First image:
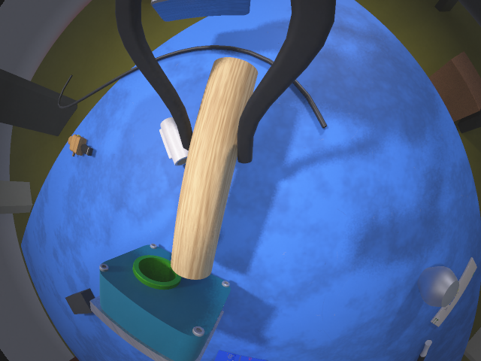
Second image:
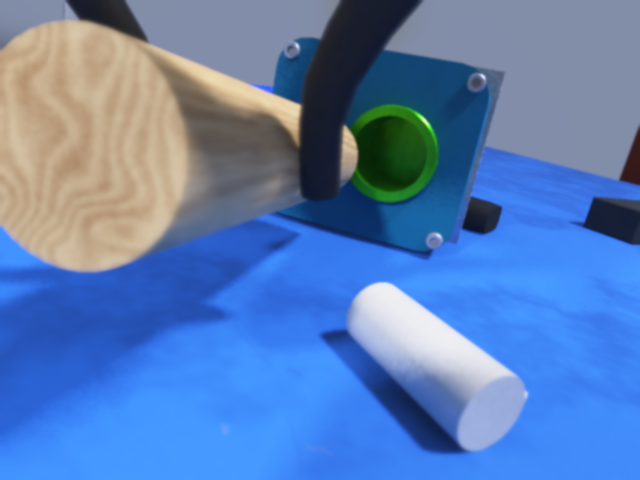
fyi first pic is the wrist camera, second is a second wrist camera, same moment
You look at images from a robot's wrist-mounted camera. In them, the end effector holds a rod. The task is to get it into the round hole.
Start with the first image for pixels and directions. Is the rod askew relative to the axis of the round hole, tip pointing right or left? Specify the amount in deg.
Right, 7.5°
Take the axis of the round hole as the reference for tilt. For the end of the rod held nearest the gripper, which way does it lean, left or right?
left
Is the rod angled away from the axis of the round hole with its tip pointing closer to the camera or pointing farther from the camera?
Farther
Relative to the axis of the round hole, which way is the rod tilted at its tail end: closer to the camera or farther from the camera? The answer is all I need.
Closer
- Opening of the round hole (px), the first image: (157, 269)
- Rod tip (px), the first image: (191, 266)
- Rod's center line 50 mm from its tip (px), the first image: (204, 191)
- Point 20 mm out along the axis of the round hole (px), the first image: (163, 244)
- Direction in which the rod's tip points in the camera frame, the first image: [-0.23, 0.97, 0.09]
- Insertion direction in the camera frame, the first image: [-0.35, 0.94, 0.01]
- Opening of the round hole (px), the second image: (388, 154)
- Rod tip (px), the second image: (319, 155)
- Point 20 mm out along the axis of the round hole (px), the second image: (375, 159)
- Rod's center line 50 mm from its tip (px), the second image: (275, 154)
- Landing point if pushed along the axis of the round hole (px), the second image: (331, 153)
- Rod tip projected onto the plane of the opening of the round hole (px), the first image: (186, 281)
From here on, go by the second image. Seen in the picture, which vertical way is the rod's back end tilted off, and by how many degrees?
Up, 2.3°
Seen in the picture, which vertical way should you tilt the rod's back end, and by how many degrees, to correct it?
Down, 2.3°
